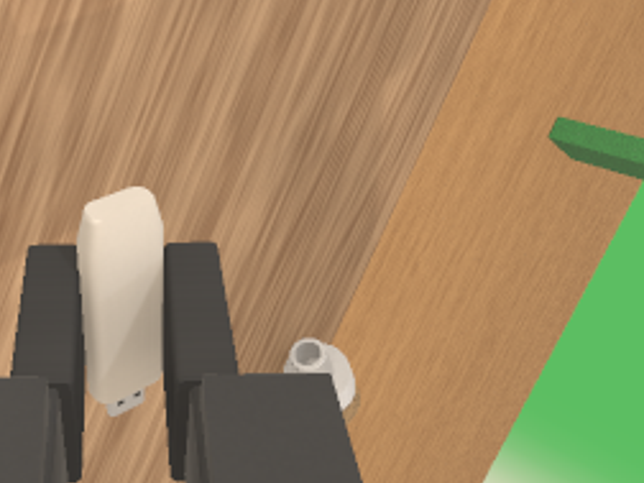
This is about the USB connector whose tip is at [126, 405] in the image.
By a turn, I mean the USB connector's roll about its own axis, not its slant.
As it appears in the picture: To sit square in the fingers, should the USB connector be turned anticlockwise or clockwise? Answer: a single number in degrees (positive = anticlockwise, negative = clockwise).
-31
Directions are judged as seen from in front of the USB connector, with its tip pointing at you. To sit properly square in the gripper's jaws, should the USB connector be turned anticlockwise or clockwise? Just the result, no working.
Anticlockwise
